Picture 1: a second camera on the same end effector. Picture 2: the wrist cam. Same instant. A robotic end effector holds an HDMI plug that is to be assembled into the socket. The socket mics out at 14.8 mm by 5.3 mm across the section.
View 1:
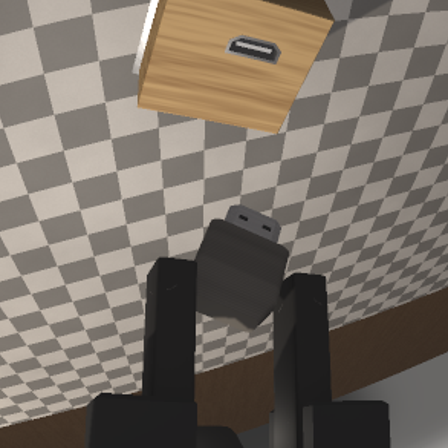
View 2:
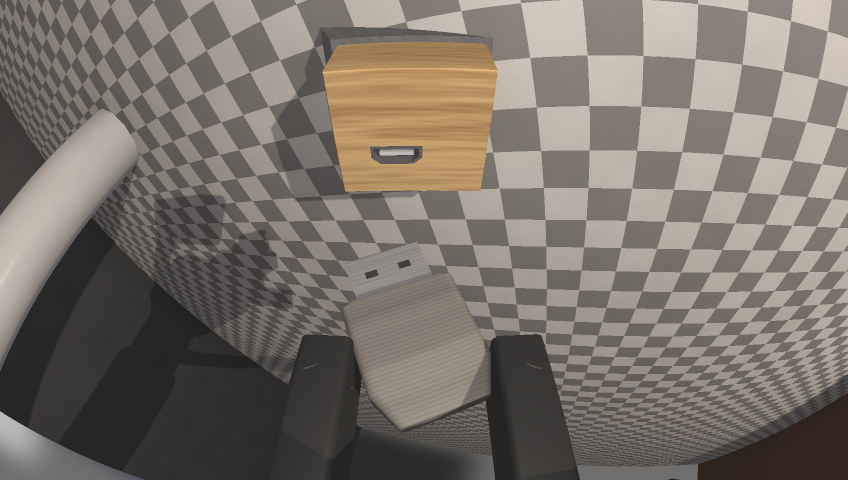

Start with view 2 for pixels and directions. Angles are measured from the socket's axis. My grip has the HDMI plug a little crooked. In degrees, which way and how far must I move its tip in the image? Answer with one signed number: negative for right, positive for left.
-21°

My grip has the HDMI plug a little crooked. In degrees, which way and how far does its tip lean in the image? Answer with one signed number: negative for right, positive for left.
21°

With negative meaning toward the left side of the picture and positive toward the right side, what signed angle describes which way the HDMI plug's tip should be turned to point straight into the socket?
+21°

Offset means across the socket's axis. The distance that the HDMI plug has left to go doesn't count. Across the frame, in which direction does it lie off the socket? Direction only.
left

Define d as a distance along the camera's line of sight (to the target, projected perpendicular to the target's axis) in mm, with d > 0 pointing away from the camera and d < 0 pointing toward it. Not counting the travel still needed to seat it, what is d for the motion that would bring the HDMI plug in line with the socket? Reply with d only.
16.4

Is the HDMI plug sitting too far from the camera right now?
No

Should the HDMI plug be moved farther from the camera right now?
Yes
